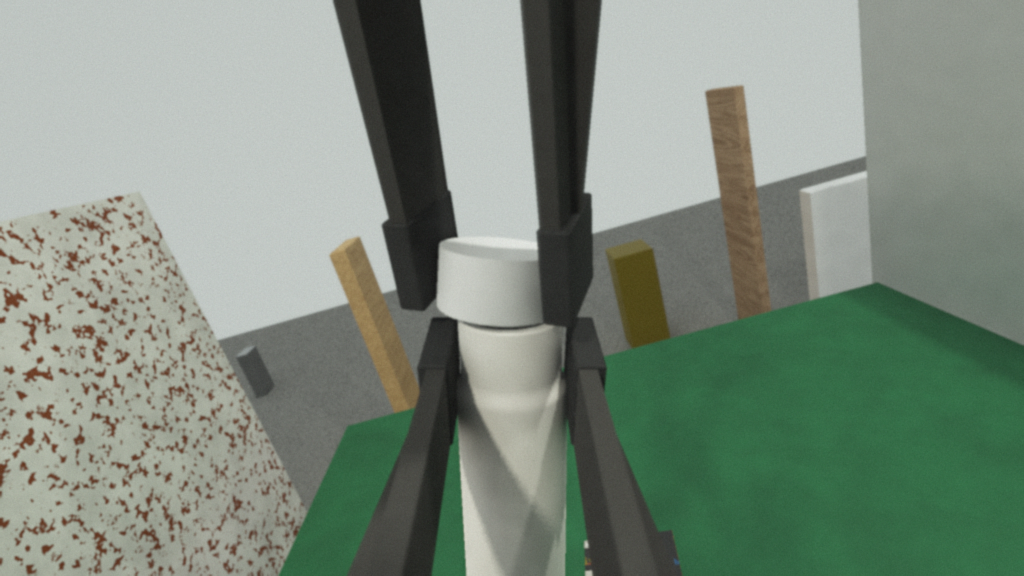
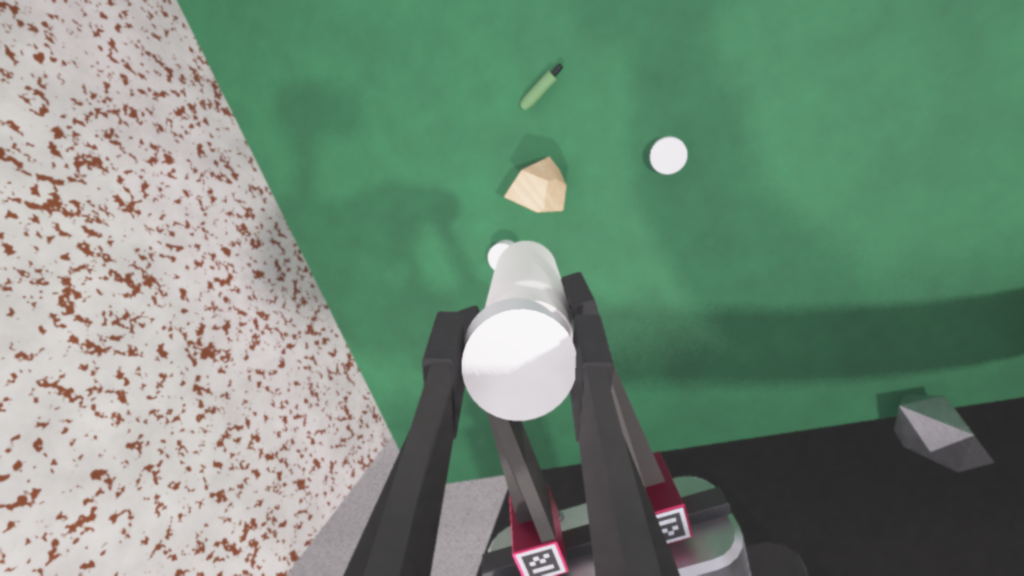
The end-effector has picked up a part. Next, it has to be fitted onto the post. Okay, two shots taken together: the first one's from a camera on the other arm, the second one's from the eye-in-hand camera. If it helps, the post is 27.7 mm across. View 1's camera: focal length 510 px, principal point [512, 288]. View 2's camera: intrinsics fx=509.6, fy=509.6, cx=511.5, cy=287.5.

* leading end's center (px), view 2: [515, 348]
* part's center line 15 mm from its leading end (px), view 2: [519, 364]
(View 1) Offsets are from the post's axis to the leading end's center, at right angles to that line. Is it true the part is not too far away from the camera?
No
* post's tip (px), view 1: [510, 314]
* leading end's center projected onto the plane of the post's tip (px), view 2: [515, 346]
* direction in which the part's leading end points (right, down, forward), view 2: [-0.06, -0.17, 0.98]
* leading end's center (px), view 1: [495, 307]
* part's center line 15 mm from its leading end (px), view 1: [499, 252]
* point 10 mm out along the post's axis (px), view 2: [529, 357]
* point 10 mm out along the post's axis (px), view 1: [509, 278]
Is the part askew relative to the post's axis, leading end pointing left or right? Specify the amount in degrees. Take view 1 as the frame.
left, 5.7 degrees
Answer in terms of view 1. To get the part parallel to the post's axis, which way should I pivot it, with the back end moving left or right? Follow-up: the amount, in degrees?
left, 5.7 degrees
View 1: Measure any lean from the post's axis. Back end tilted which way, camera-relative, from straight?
Away from the camera.
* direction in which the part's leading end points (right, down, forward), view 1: [-0.08, 0.96, 0.26]
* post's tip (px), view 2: [528, 344]
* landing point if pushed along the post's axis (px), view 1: [495, 313]
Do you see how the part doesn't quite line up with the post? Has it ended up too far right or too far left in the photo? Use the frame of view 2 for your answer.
It's ended up too far left.
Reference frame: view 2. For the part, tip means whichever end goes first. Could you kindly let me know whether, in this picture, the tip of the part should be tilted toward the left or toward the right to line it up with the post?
The tip should be tilted toward the right.
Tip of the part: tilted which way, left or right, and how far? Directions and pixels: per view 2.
4.7° to the left
